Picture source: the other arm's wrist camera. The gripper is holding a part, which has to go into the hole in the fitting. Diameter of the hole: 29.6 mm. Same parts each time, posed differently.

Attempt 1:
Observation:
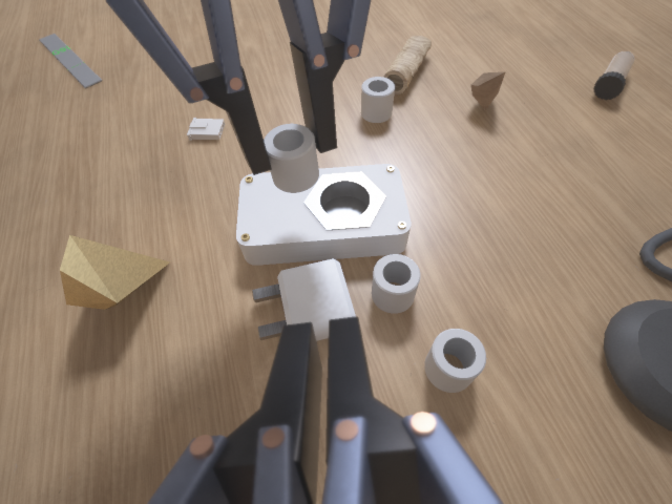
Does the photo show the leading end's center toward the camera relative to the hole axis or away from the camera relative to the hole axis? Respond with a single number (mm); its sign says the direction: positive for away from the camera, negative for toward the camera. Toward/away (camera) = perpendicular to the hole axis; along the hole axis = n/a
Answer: -7.3

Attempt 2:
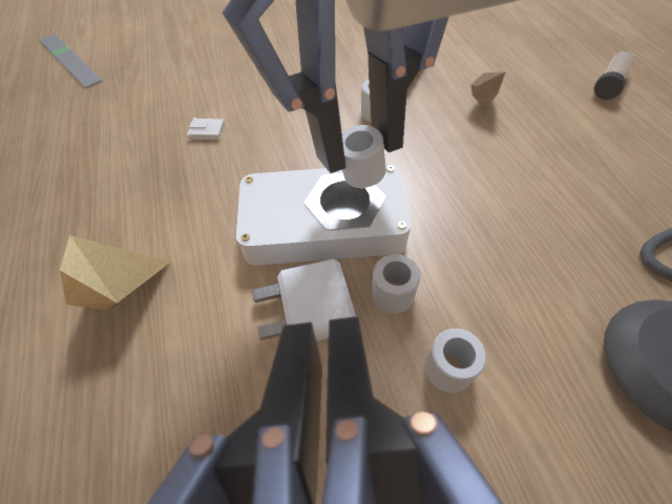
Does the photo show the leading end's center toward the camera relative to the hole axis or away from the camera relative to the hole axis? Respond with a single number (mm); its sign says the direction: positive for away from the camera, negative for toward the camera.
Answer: 6.3

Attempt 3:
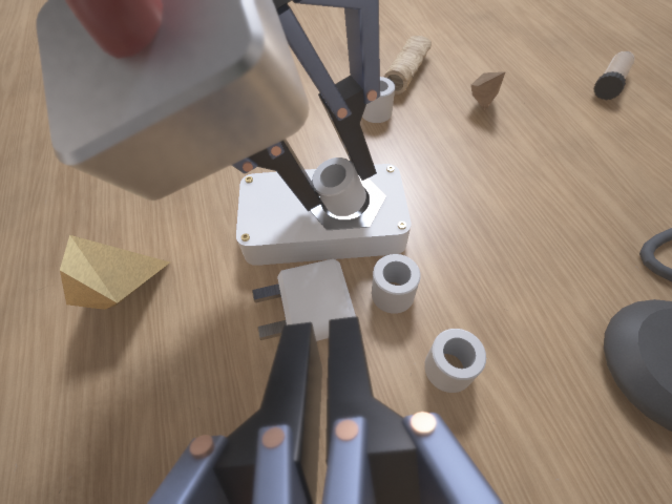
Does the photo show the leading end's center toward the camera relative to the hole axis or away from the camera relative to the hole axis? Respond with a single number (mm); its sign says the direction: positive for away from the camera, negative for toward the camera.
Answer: -2.8

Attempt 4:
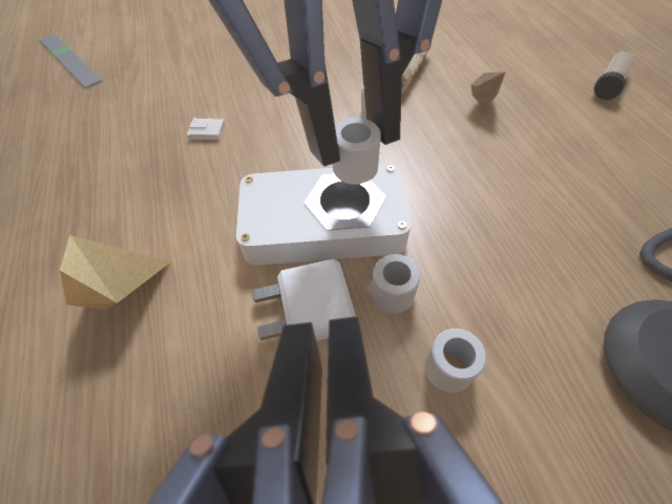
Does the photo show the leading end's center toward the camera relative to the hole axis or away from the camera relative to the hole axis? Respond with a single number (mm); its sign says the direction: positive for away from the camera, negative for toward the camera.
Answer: -0.2

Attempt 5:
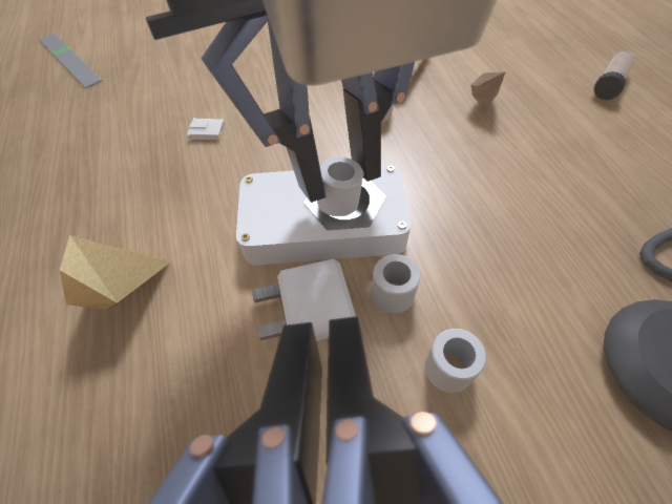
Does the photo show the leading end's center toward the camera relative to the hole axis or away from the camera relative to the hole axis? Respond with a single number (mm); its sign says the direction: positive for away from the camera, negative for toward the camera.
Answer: -3.4

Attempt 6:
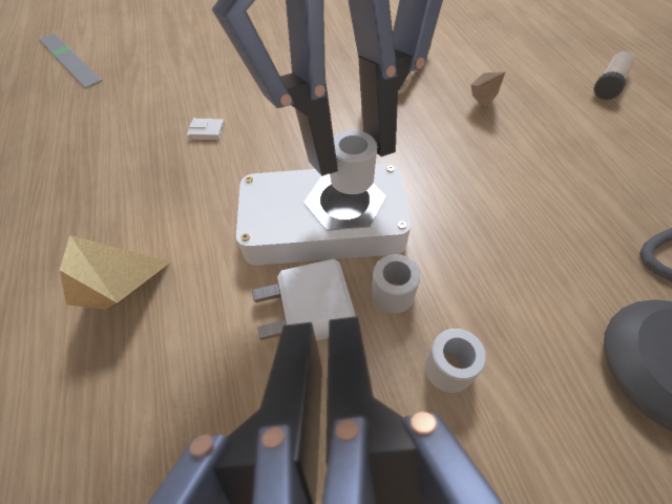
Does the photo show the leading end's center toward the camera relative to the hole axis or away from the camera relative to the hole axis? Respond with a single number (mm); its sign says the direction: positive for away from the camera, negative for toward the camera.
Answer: -0.3

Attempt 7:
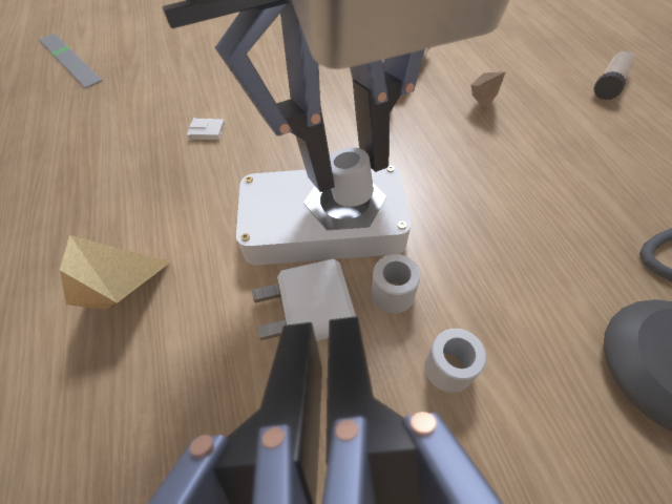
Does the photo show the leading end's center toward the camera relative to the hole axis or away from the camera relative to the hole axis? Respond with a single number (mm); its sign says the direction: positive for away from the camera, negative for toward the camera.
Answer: 2.5

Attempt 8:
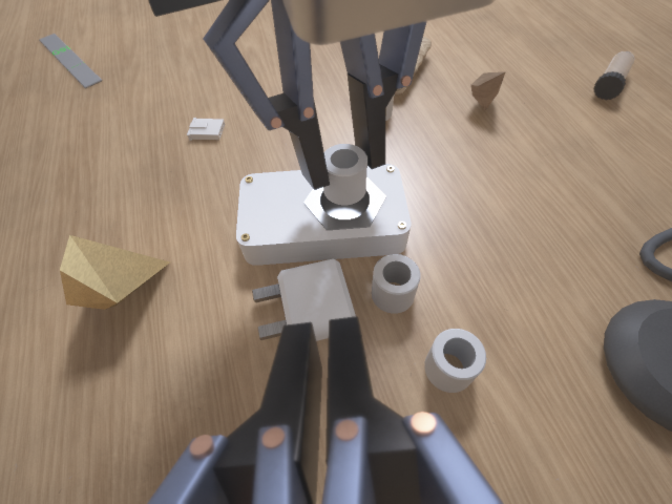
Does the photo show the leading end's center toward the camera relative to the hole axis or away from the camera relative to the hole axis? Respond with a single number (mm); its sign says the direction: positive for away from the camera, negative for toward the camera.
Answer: 0.0
